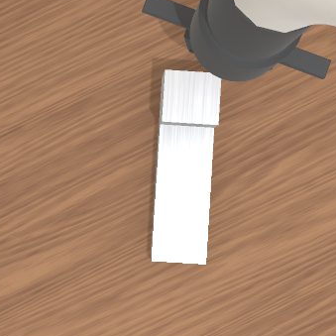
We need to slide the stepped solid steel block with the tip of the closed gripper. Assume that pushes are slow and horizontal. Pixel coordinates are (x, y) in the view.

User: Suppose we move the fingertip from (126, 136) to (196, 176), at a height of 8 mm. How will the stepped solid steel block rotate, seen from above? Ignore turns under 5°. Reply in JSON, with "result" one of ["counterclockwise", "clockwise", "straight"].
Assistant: {"result": "counterclockwise"}
